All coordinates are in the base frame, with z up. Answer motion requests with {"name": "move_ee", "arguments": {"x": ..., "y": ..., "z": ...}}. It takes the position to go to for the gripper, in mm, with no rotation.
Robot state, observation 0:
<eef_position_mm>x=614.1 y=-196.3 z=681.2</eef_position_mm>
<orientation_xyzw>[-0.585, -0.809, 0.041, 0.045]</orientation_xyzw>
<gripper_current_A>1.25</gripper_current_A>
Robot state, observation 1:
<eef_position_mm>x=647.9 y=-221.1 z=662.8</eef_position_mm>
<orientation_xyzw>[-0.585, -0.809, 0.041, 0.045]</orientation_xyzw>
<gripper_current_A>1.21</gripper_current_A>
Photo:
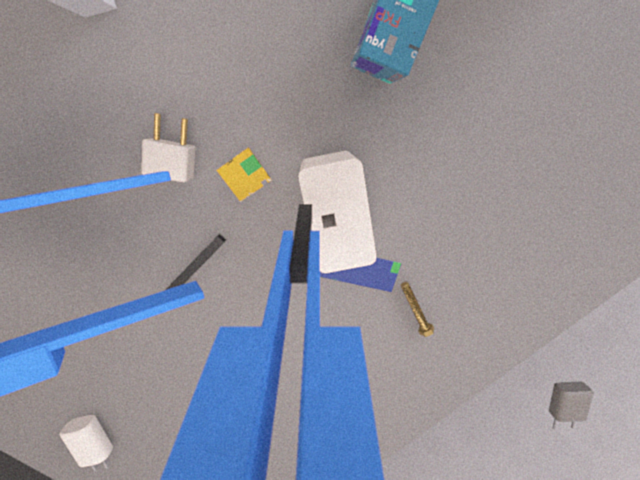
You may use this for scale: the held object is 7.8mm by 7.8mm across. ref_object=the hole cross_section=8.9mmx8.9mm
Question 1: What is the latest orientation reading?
[-0.585, -0.809, 0.041, 0.045]
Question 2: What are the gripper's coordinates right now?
x=647.9 y=-221.1 z=662.8
